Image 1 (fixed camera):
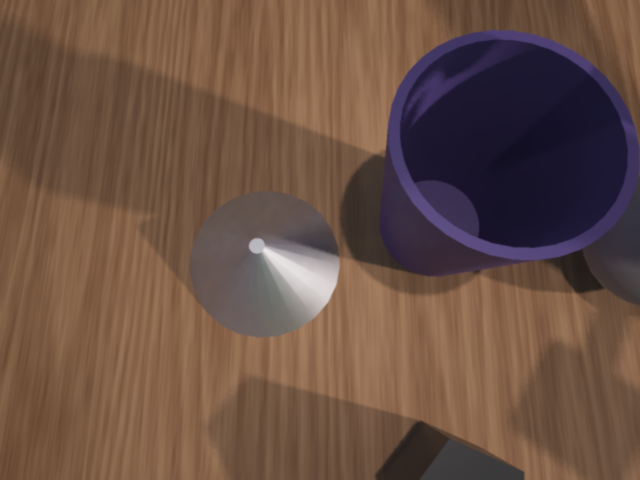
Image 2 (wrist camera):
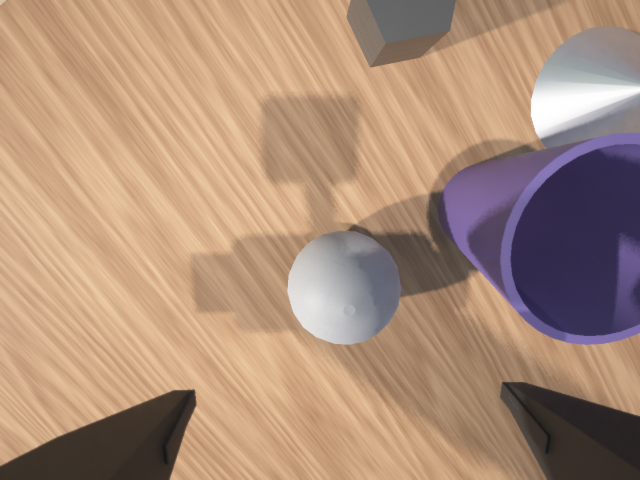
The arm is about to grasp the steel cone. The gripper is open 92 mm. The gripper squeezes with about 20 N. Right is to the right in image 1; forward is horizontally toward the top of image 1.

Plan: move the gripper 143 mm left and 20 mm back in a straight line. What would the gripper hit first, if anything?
Nothing
